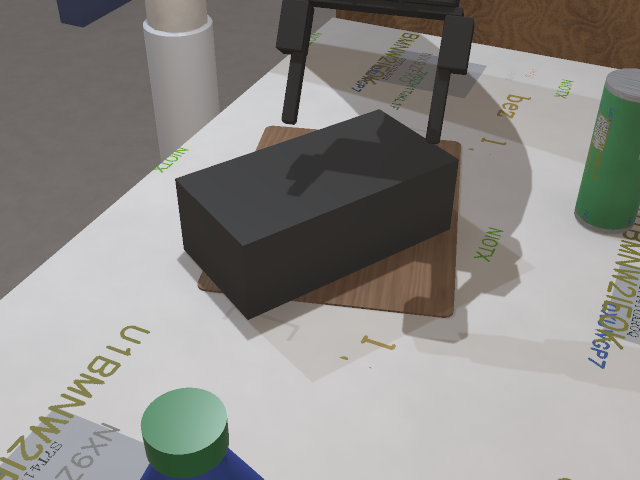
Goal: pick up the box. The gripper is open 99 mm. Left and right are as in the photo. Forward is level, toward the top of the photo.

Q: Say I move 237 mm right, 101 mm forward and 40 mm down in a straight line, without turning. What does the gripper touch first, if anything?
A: The can
